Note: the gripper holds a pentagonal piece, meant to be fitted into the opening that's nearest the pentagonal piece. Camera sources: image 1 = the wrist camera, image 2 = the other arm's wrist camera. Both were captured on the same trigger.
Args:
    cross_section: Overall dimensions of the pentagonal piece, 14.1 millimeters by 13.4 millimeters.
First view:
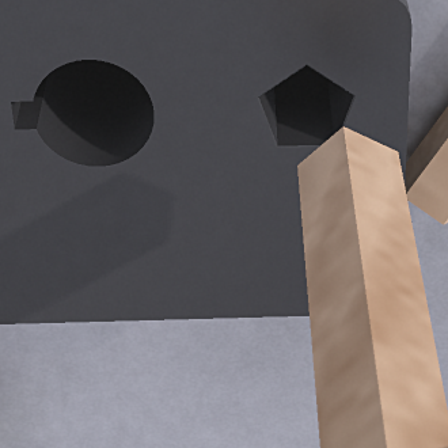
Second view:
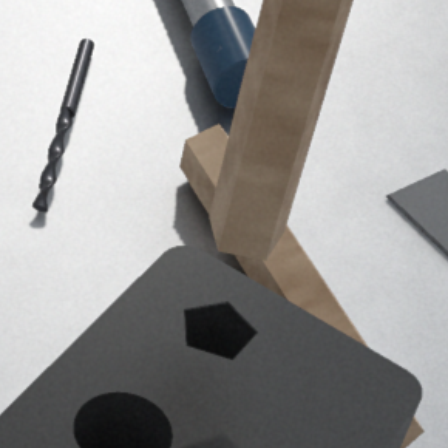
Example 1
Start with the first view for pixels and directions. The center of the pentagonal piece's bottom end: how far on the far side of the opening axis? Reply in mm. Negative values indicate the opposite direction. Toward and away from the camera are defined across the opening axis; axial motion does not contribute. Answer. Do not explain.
-1
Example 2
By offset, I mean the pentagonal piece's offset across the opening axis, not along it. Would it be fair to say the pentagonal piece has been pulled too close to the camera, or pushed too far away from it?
pulled
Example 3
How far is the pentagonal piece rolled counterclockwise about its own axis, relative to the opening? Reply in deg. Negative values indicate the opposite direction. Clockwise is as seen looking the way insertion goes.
8
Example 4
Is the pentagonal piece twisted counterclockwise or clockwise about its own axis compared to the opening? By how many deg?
counterclockwise, 8 degrees
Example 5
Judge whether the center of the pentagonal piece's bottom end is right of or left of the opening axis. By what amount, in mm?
right, 5 mm
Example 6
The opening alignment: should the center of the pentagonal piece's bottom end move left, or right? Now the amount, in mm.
left, 5 mm
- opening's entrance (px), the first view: (306, 110)
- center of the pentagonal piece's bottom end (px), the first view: (349, 172)
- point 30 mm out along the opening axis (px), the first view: (316, 217)
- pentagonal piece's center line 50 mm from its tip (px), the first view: (380, 402)
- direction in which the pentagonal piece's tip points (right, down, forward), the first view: [-0.08, -0.60, 0.80]
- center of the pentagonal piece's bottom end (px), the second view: (245, 232)
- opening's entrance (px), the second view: (217, 329)
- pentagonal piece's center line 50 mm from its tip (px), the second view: (305, 14)
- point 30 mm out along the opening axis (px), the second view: (248, 218)
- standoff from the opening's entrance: 21 mm
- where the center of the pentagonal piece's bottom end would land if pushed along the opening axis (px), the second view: (224, 310)
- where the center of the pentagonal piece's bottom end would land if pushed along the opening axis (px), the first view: (339, 100)
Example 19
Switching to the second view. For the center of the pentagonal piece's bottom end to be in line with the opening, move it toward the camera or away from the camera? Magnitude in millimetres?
toward, 5 mm
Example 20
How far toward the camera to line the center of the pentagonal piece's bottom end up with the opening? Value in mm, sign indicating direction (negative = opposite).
5
